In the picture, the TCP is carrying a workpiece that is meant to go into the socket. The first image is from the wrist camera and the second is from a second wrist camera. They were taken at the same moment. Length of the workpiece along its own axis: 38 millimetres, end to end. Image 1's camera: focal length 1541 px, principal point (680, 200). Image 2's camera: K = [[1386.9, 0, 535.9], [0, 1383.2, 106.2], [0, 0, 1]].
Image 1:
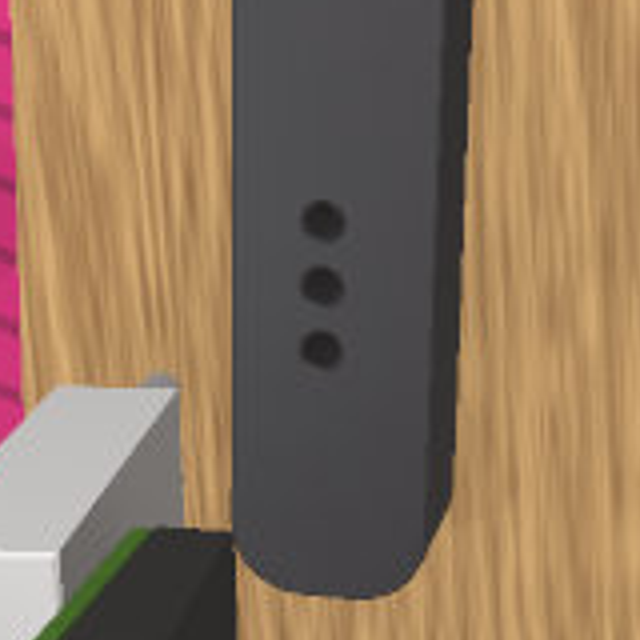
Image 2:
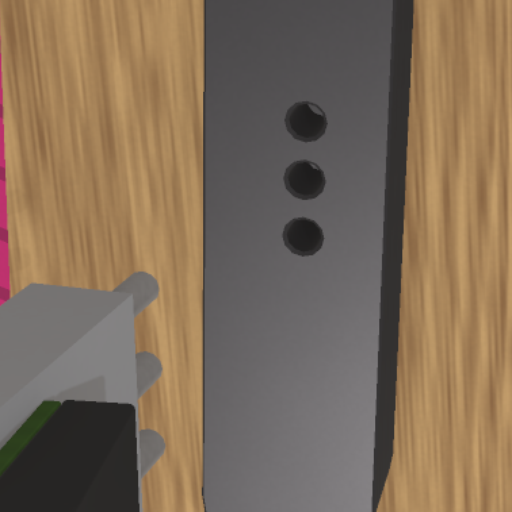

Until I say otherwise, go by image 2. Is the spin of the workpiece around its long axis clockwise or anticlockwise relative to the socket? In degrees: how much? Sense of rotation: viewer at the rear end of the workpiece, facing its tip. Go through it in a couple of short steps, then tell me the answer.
Across its tip, its midline runs from (131, 365) to (161, 368)
Matched to the socket, that would run from (131, 364) to (161, 369)
So it's rolled about 2° anticlockwise
Answer: 2 degrees anticlockwise
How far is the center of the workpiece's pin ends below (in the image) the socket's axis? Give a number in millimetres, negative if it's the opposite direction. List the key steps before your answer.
Tip at (146, 366), socket at (304, 180)
Gap along the axis ≈ 54.8 mm
Pushed straight in, it lands at (285, 178)
Its miss has a component of 1.2 px toward the top of the picture
Scale that way ≈ 7.23 px/mm
Offset = 1.2 / 7.23 = 0.2 mm
Answer: -0.2
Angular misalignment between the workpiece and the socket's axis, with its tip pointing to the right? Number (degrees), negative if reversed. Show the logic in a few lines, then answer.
Tip at (146, 366)
10 mm back along its center line: (95, 417)
If it were straight, that would be at (107, 419)
The difference has a component of 12.4 px to the left
At about 11.36 px/mm, that's 12.4 / 11.36 = 1.1 mm
Its rear end leans asin(1.1 / 10) = 6° that way, so its tip points to the right
Answer: 6
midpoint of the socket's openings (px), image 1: (321, 288)
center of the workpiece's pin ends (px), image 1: (165, 479)
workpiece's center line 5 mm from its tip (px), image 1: (148, 505)
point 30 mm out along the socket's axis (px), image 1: (236, 375)
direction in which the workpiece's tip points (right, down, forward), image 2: [0.17, -0.26, 0.95]
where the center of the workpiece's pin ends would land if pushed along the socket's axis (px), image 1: (342, 289)
